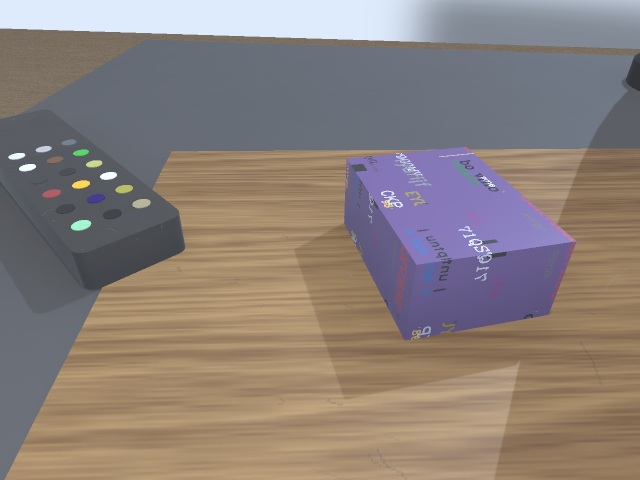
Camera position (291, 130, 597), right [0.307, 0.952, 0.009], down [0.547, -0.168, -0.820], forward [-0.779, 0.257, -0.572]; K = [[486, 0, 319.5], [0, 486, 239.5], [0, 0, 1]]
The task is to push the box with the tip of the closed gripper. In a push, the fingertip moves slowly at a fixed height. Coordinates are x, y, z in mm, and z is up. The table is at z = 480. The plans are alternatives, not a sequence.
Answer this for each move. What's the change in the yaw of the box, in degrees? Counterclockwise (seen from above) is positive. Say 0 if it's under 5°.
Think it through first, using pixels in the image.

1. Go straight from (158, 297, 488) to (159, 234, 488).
Center of mass: (439, 230)
Path: (593, 214) to (466, 240)
The line of the push goes through the center of mass.
That leaves almost no lever to turn it.
Answer: 0

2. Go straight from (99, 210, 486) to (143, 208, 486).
Center of mass: (439, 230)
Path: (353, 183) to (387, 233)
Looking along the push, its line passes 13 mm right of the center of mass.
Pushing on the right turns it counterclockwise.
Answer: 8

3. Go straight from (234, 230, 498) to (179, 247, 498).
Center of mass: (439, 230)
Path: (614, 369) to (532, 241)
Looking along the push, its line passes 31 mm right of the center of mass.
Pushing on the right turns it counterclockwise.
Answer: 28
